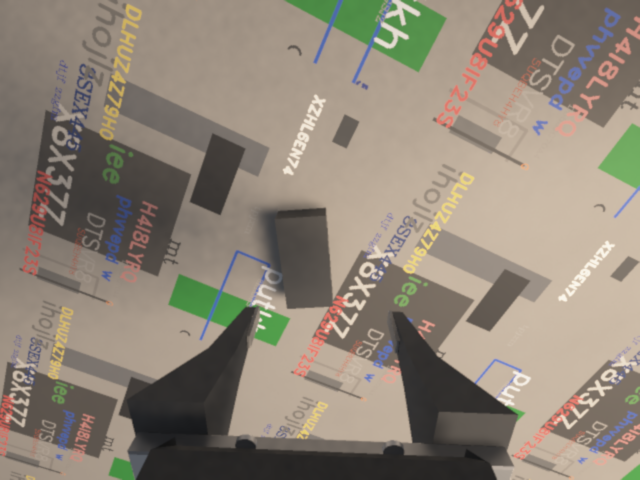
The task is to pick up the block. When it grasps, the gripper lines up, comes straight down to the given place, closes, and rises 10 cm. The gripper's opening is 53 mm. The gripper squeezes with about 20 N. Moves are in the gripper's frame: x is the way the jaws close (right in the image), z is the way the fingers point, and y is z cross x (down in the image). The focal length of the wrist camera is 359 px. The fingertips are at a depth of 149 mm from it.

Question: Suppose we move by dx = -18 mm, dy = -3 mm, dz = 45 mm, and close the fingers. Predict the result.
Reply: It's held firmly, and lifts cleanly.
